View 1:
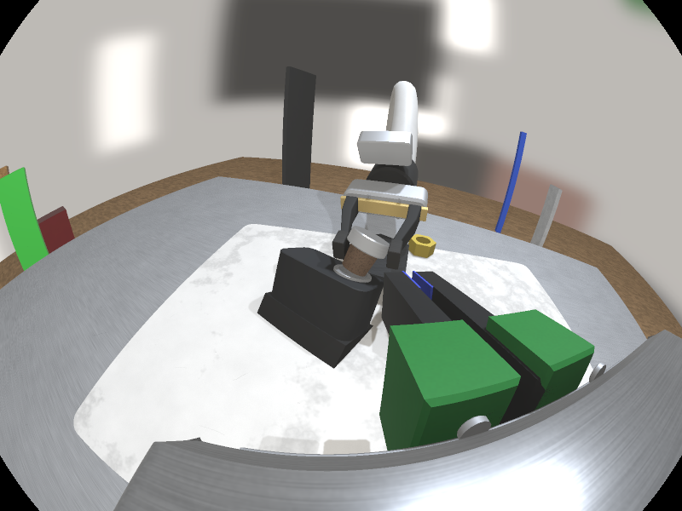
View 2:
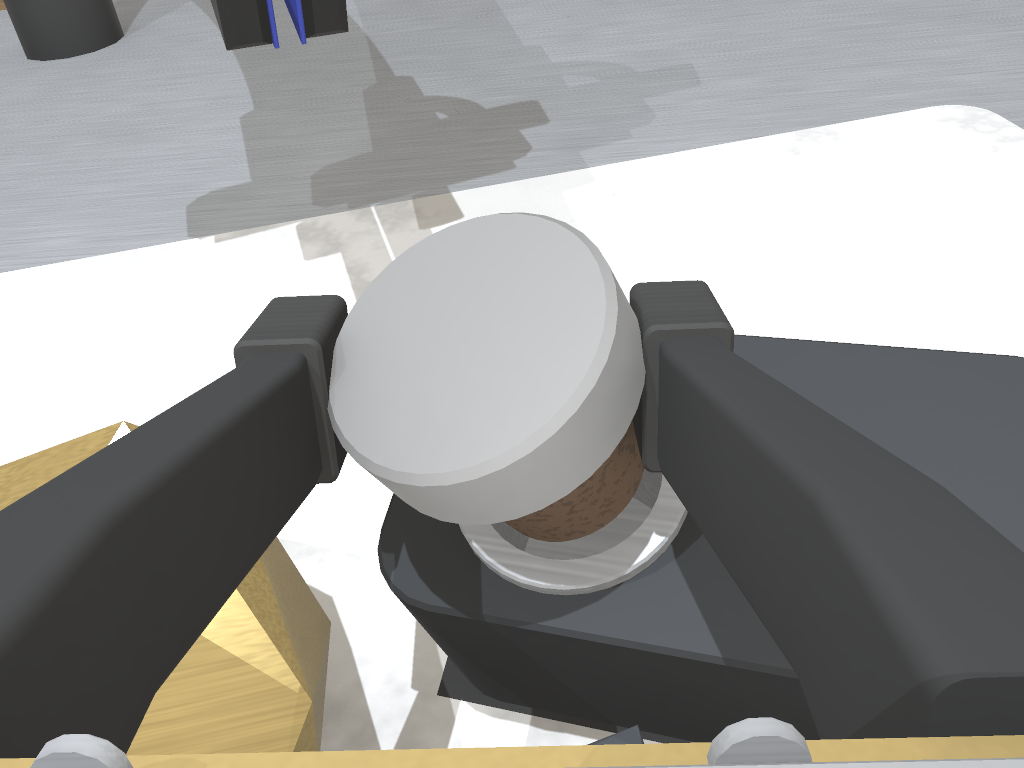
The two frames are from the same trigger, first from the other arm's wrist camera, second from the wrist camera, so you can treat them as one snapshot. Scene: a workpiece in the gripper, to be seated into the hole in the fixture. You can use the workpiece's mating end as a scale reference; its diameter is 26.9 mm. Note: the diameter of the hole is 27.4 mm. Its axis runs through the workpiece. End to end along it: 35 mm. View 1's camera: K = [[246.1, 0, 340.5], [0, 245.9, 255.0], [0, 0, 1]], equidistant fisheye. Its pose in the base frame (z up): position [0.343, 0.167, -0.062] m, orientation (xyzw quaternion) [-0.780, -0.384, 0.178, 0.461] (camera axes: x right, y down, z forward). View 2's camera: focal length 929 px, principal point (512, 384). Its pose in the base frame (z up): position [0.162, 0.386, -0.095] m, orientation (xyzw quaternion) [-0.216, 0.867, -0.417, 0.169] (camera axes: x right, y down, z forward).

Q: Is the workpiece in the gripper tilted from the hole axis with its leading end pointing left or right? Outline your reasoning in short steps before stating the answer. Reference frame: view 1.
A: Leading end at (353, 269)
30 mm back along its center line: (370, 240)
If it were straight, that would be at (363, 237)
The difference has a component of 6.9 px right
At about 1.14 px/mm, that's 6.9 / 1.14 = 6.1 mm
Its rear end leans asin(6.1 / 30) = 12° that way, so its leading end points left
So: left
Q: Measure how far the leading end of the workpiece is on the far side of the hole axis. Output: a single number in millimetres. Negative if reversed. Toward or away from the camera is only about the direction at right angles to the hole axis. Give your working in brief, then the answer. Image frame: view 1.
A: View 1: leading end at (353, 269), hole at (353, 271)
View 2: leading end at (566, 464), hole at (568, 472)
Let g be the gap along the axis, d the offset away from view 1's camera, and s the offset to the right in view 1
s ≈ 0.0 mm
In view 1 it looks 2.4 mm out along the axis: 0.96 g + 0.28 d = 2.4
In view 2 it looks 1.3 mm out along the axis: 0.49 g - 0.87 d + 0.05 s = 1.3
Solving: g = 2.5 mm, d = -0.1 mm
So: -0.1
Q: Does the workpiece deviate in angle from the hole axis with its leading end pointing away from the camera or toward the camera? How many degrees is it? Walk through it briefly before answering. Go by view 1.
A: If it were straight, the workpiece would be seen about 74° from end-on
It's seen about 73° from end-on
Its rear end leans 74 - 73 = 1° toward the camera, so its leading end points away from the camera
So: away, 1°
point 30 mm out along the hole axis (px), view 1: (362, 240)
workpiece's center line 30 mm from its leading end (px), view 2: (477, 355)
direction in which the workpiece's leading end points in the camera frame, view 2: [0.40, 0.50, 0.77]
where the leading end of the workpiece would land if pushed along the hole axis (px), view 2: (568, 472)
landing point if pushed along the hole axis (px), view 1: (353, 271)
